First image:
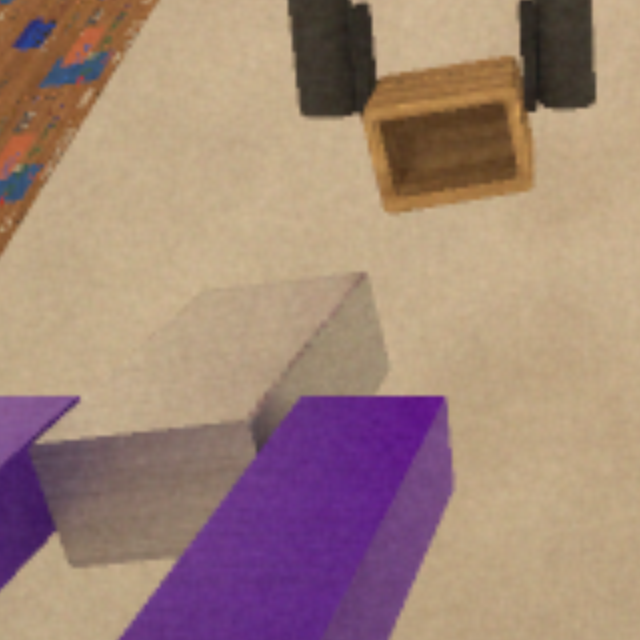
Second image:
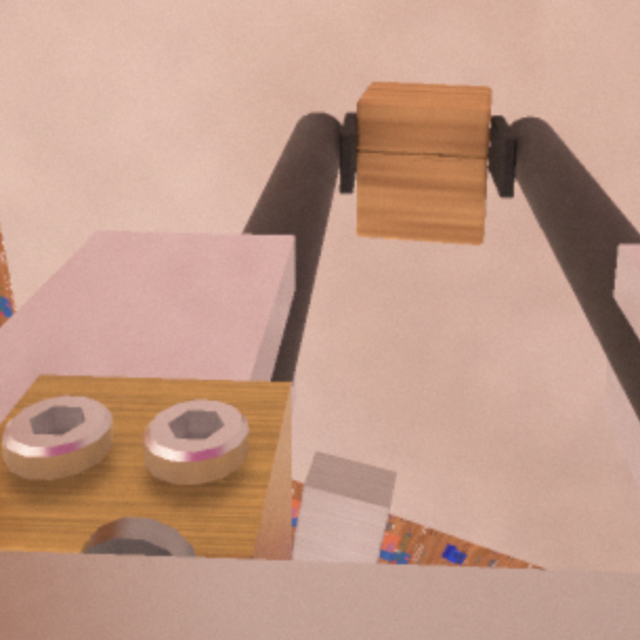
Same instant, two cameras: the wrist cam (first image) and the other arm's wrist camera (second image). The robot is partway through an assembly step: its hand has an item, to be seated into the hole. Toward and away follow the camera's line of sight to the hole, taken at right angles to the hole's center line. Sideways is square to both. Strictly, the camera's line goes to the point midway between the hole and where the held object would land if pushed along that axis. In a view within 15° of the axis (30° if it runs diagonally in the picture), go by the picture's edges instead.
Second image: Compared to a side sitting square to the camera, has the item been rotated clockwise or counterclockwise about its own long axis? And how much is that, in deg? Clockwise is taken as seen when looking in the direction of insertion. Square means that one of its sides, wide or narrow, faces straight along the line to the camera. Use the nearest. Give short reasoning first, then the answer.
Across its tip, its midline runs from (309, 467) to (393, 489)
Square to the camera, that would run from (309, 468) to (393, 488)
So it's rolled about 2° counterclockwise
Answer: counterclockwise, 2 deg
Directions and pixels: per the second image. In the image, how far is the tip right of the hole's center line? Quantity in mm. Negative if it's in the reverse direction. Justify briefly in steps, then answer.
Tip at (351, 478), hole at (422, 224)
Gap along the axis ≈ 64.5 mm
Pushed straight in, it lands at (353, 217)
Its miss has a component of 69.5 px left
Scale that way ≈ 4.86 px/mm
Offset = 69.5 / 4.86 = 14.3 mm
Answer: -14.3
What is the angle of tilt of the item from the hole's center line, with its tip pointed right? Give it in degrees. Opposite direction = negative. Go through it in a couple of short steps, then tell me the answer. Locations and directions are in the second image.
Tip at (351, 478)
20 mm back along its center line: (336, 548)
If it were straight, that would be at (351, 550)
The difference has a component of 14.2 px left
At about 4.22 px/mm, that's 14.2 / 4.22 = 3.4 mm
Its rear end leans asin(3.4 / 20) = 10° that way, so its tip points right
Answer: +10
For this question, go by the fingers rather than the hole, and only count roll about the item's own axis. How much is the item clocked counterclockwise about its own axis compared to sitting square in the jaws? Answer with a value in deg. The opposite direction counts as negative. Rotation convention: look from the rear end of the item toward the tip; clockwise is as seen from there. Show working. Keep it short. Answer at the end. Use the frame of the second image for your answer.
Across its tip, its midline runs from (309, 467) to (393, 489)
Square in the fingers, that would run from (308, 471) to (394, 486)
So it's rolled about 7° counterclockwise
Answer: +7
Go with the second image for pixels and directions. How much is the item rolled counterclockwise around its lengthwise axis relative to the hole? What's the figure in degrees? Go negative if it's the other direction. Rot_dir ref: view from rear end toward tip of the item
0
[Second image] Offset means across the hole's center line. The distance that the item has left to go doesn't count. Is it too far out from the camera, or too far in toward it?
Too far out from the camera, 3.4 mm.
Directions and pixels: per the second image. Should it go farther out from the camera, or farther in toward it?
Farther in toward the camera, 3.4 mm.
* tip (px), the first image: (295, 331)
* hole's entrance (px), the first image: (449, 151)
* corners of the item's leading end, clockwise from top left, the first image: (197, 290), (367, 270), (392, 372), (226, 391)
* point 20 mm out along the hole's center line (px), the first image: (442, 187)
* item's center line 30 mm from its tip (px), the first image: (188, 458)
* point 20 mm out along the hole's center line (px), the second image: (419, 313)
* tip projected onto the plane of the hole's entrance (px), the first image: (361, 176)
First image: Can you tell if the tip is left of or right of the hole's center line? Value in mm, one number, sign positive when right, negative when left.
-12.1
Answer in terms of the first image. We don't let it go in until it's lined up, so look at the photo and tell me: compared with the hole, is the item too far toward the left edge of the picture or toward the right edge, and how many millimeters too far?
Toward the left edge, 12.1 mm
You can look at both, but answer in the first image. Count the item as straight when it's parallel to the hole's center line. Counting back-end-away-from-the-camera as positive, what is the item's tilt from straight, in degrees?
4 degrees
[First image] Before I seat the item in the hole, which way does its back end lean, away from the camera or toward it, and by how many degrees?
Away from the camera, by 4 degrees.
